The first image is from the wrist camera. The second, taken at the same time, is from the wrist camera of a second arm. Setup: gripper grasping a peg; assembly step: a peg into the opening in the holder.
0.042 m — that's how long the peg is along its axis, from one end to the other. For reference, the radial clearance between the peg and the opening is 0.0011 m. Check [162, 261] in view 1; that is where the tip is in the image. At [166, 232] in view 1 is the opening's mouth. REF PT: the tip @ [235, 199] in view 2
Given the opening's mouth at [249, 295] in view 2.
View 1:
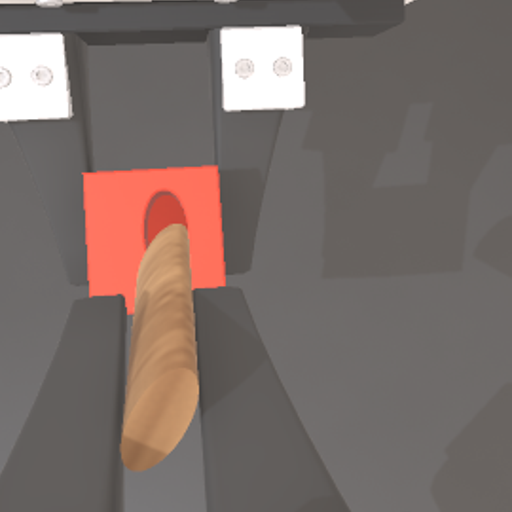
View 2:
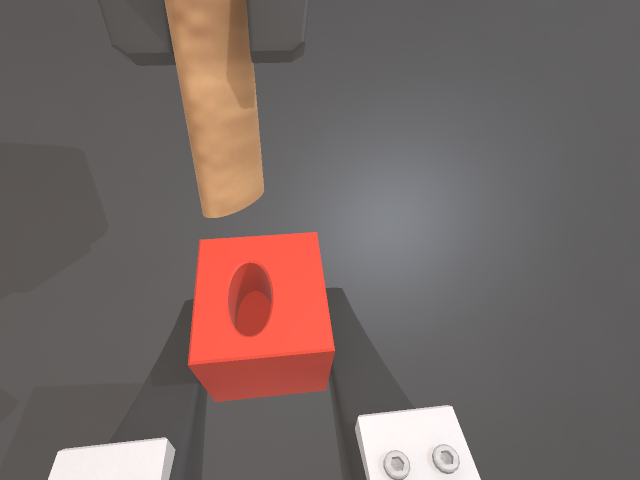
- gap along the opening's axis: 22.8 mm
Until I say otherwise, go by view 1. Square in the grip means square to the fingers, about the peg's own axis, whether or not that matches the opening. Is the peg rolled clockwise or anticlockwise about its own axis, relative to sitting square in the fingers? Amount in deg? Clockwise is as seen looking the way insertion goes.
clockwise, 28°
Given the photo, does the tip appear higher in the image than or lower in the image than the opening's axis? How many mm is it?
lower, 5.5 mm
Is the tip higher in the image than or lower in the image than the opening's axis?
lower
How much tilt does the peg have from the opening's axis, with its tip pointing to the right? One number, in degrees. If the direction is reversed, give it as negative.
-2
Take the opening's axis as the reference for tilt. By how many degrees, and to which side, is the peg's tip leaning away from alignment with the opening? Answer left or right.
2 degrees, left
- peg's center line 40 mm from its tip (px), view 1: [159, 409]
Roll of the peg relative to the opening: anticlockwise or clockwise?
clockwise
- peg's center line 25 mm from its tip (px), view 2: [212, 21]
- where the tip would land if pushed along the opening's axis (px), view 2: [250, 273]
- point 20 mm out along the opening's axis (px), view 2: [236, 236]
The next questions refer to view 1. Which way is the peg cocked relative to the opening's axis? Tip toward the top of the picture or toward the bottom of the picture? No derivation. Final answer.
up
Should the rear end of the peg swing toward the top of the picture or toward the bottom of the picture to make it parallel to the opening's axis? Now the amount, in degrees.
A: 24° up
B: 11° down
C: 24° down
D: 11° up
A
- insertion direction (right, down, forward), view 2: [-0.03, 0.59, 0.81]
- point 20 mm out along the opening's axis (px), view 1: [162, 229]
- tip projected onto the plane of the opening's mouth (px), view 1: [166, 259]
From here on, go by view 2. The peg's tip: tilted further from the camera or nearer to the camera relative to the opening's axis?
nearer
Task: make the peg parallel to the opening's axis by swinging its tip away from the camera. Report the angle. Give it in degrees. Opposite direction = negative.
+24
